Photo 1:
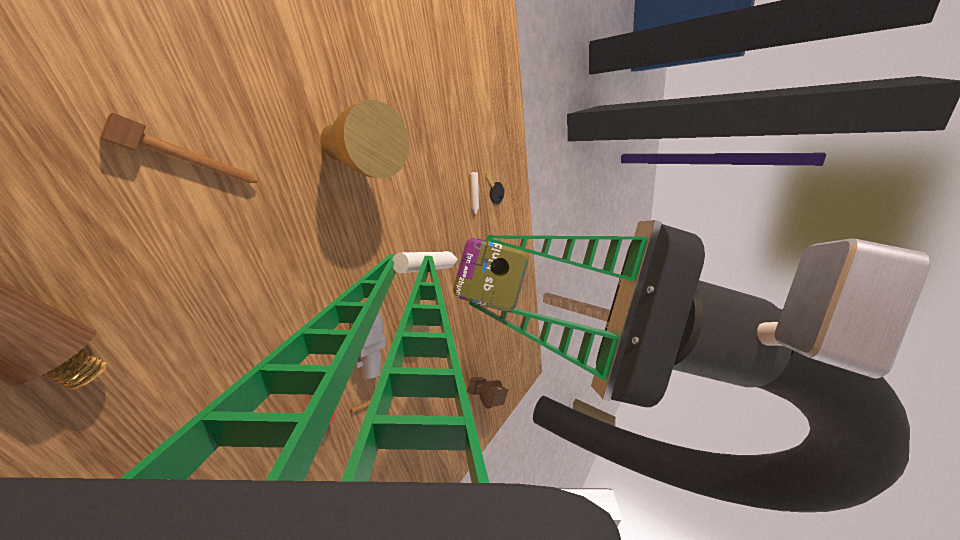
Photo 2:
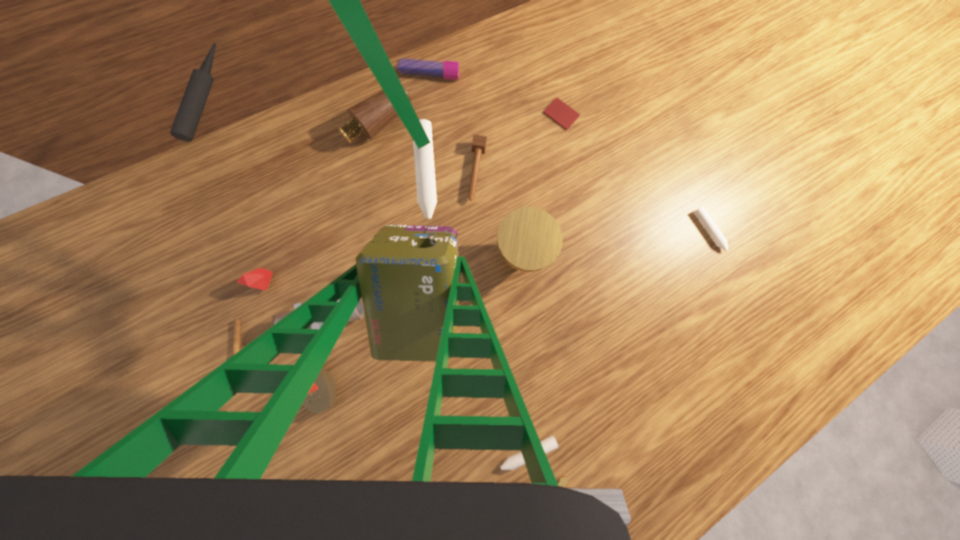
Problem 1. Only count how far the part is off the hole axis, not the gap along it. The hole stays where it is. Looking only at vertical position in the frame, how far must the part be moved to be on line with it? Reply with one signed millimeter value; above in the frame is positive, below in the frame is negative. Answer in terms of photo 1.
-4.9 mm
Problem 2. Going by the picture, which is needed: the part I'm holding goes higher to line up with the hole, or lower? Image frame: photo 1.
lower
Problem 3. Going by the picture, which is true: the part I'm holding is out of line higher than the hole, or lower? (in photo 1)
higher
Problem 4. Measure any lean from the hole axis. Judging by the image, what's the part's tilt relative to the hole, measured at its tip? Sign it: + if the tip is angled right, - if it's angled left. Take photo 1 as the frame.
27°
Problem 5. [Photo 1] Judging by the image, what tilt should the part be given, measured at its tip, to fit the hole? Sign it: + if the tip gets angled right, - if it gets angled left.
-27°
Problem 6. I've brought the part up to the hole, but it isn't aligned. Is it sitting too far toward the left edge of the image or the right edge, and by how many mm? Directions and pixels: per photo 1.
The left edge, 26.5 mm
